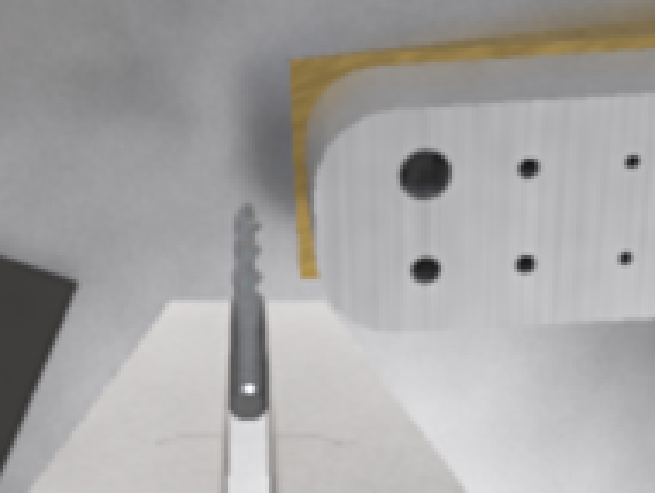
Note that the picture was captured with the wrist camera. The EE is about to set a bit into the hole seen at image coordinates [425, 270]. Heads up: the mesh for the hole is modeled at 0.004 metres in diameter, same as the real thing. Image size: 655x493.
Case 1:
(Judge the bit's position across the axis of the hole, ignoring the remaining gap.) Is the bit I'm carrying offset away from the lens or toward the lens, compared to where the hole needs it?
It's offset toward the lens.
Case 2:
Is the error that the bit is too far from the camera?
No
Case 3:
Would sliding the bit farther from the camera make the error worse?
No
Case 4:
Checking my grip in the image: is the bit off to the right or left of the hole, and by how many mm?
Left, 21 mm
